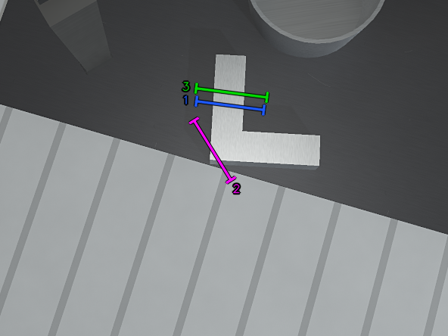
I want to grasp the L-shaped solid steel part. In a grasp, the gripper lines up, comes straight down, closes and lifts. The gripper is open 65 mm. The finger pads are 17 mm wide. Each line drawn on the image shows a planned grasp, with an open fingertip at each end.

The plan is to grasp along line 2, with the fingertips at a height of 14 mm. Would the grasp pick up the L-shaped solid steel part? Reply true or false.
false
